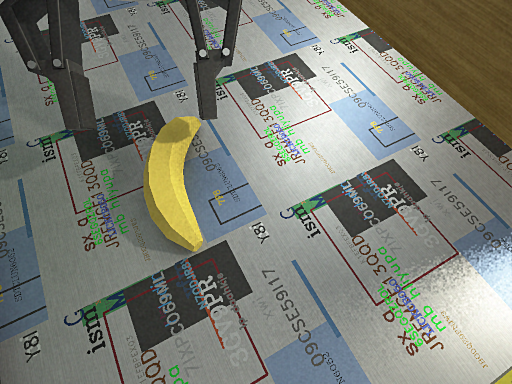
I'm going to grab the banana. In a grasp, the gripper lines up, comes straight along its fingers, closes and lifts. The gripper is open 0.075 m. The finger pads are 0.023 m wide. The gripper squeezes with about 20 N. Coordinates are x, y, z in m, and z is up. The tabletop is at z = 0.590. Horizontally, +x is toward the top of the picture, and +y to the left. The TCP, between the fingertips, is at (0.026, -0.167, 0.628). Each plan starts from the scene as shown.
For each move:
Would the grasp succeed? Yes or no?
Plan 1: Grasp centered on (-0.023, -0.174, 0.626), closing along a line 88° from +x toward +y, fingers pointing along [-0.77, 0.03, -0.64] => No
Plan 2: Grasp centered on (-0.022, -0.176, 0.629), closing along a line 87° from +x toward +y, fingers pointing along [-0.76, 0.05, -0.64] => No
